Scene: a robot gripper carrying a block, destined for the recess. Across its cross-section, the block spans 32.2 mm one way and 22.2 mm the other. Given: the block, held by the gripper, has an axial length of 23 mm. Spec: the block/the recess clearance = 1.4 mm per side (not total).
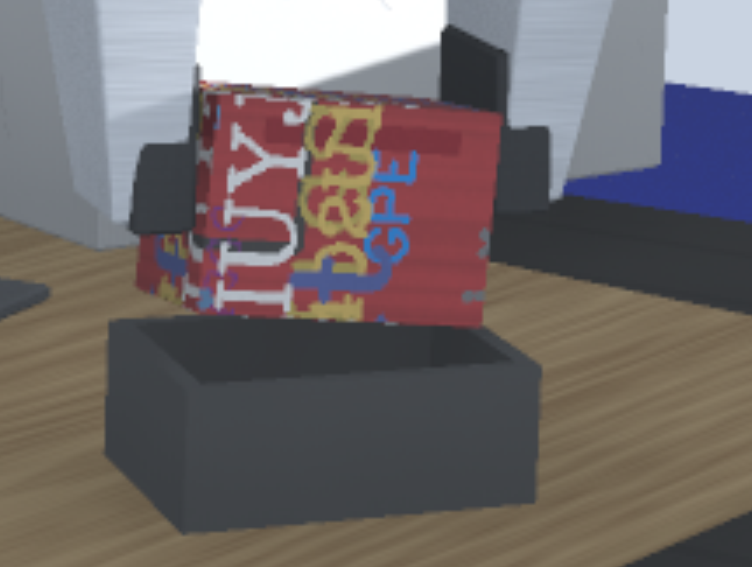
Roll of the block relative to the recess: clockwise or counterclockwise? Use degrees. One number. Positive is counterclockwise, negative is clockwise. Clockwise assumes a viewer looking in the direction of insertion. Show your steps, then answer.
Across its bottom, its midline runs from (164, 300) to (443, 314)
Matched to the recess, that would run from (164, 300) to (443, 314)
So it's rolled about 0°
Answer: 0

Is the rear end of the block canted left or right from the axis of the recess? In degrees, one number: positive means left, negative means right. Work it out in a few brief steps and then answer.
Bottom at (306, 307)
20 mm back along its center line: (325, 123)
If it were straight, that would be at (313, 126)
The difference has a component of 11.7 px right
At about 9.24 px/mm, that's 11.7 / 9.24 = 1.3 mm
Its rear end leans asin(1.3 / 20) = 4° that way, so its bottom points left
Answer: -4

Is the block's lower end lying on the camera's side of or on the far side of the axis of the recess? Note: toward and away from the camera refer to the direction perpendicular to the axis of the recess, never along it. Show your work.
Bottom at (306, 307), recess at (322, 342)
Gap along the axis ≈ 3.2 mm
Pushed straight in, it lands at (305, 336)
Its miss has a component of 5.3 px away from the camera
Scale that way ≈ 2.41 px/mm
Offset = 5.3 / 2.41 = 2.2 mm
Answer: Far side

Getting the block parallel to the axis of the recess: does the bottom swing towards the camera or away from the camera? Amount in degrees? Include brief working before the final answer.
If it were straight, the block would be seen about 76° from end-on
It's seen about 84° from end-on
Its rear end leans 84 - 76 = 8° away from the camera, so its bottom points towards the camera
Answer: Away, 8 degrees

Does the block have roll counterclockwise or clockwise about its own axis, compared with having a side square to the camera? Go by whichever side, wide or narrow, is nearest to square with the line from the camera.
Counterclockwise

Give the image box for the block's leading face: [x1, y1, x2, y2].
[134, 287, 481, 327]

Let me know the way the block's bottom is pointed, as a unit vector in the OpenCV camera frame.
[-0.10, 0.99, -0.05]

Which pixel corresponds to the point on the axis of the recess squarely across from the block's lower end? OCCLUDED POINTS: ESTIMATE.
(323, 313)
